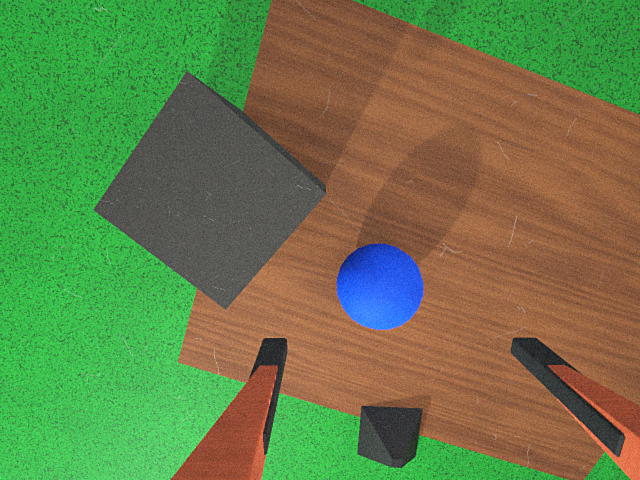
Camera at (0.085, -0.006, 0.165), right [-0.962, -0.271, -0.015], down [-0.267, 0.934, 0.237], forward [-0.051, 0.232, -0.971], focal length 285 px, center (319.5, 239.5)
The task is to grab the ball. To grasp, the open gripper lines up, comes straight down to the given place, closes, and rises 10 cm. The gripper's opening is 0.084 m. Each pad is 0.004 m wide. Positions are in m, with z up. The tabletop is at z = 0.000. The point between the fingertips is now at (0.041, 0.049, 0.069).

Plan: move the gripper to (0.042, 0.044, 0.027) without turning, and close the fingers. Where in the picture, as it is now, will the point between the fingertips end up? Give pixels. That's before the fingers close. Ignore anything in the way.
(377, 288)

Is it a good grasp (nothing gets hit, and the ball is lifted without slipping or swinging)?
Yes.

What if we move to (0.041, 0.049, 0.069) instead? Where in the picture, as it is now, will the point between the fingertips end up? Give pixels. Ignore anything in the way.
(398, 345)

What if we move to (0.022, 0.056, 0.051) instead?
(420, 345)

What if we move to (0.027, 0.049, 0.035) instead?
(407, 311)

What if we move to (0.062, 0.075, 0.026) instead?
(324, 328)

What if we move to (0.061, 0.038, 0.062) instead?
(354, 298)

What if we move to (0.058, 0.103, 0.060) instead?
(315, 425)

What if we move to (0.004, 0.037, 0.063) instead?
(492, 333)

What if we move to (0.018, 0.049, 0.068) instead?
(452, 358)
